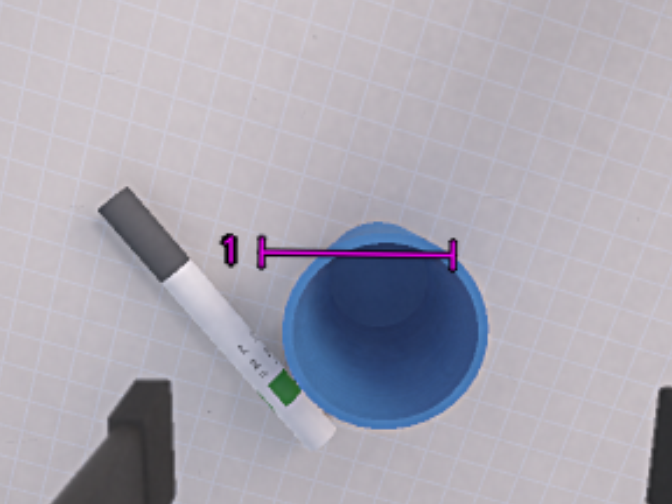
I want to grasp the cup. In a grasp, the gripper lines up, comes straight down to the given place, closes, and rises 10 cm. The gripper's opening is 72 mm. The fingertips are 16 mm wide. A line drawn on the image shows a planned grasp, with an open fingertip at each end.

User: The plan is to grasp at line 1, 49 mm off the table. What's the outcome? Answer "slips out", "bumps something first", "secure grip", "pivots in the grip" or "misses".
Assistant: bumps something first
